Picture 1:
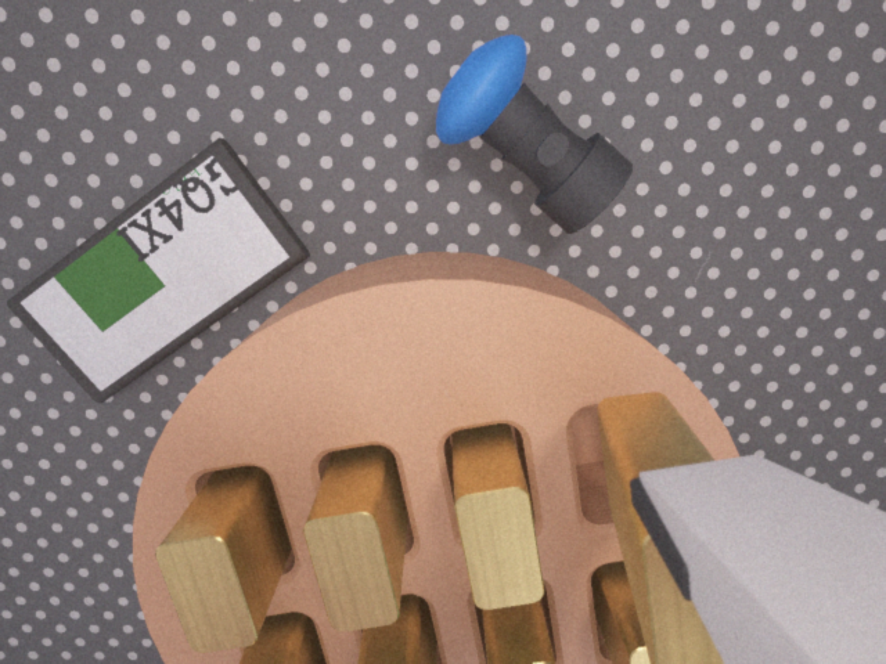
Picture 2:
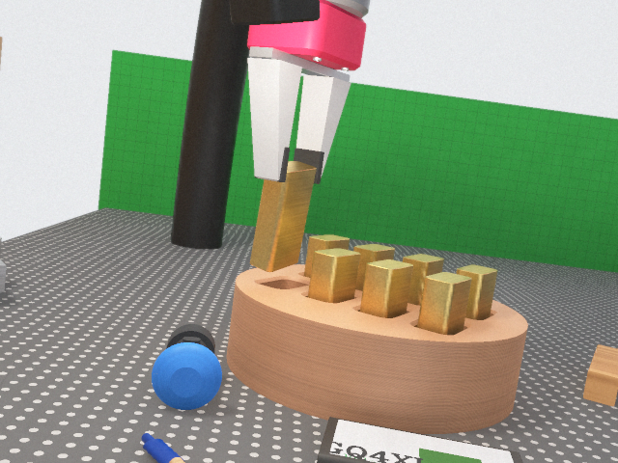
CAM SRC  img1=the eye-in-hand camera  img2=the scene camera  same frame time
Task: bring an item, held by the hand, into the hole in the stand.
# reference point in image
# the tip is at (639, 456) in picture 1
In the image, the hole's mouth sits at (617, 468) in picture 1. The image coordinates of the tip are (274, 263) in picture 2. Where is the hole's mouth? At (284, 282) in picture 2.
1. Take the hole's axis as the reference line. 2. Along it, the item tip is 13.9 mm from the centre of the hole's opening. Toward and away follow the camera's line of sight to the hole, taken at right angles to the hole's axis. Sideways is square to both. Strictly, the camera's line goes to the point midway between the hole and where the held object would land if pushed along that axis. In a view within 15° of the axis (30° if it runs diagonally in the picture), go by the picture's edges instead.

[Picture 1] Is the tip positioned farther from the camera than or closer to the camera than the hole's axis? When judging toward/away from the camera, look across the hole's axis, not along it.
closer
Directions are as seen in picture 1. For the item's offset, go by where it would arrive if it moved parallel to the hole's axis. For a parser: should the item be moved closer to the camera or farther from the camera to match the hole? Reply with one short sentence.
It should be moved farther from the camera.
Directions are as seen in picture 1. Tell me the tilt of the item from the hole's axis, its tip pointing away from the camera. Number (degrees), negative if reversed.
10
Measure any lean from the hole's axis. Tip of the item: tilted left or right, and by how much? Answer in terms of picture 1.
Right by 5°
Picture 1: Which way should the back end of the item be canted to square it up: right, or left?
It should be canted right.
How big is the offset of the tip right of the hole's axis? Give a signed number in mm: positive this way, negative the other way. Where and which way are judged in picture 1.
6.8
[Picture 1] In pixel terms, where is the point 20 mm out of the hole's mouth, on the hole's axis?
(641, 507)
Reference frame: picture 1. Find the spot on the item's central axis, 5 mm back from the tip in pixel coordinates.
(642, 463)
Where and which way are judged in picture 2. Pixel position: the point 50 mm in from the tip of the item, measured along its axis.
(287, 191)
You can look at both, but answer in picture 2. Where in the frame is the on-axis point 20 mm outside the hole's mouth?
(287, 253)
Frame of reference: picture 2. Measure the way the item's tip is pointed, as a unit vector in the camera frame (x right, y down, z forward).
[-0.19, 0.93, 0.31]
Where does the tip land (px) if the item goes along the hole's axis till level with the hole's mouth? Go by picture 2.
(271, 283)
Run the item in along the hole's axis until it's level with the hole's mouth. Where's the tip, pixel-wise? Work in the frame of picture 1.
(622, 432)
